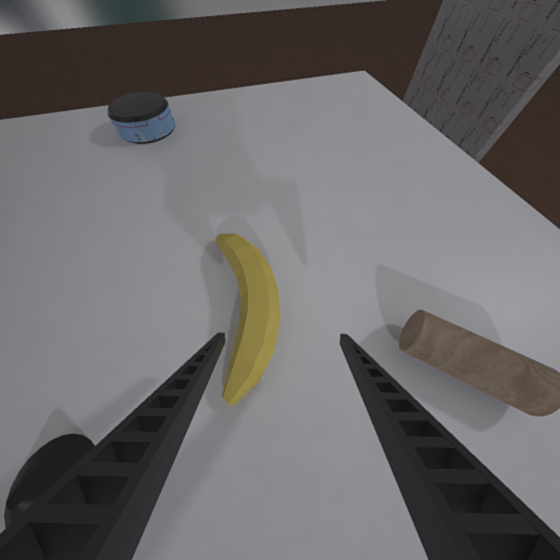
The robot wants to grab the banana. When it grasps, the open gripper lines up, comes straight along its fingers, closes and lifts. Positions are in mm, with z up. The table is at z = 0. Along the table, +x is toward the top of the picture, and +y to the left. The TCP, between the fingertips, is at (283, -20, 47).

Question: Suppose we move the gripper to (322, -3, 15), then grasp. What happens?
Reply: It's held firmly, and lifts cleanly.

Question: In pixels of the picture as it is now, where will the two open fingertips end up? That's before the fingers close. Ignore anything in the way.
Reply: (219, 301) and (304, 302)
